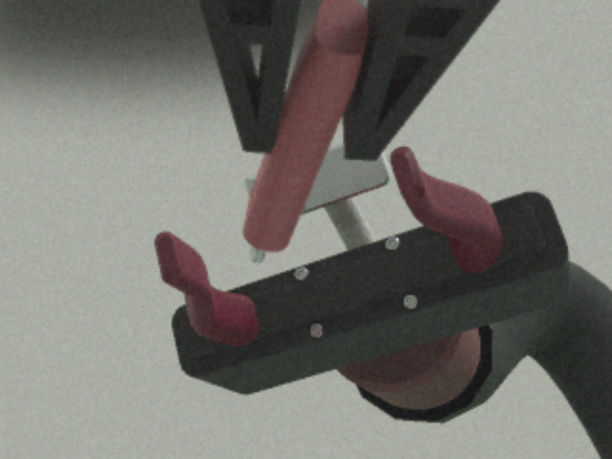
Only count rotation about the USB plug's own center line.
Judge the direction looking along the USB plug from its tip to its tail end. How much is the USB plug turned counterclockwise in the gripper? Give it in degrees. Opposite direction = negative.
+8
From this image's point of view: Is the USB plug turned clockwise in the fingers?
Yes
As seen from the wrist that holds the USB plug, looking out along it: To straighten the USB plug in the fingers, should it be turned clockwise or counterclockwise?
Counterclockwise
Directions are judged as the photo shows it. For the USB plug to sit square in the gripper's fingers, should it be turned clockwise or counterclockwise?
Counterclockwise
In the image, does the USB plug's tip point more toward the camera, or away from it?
Away
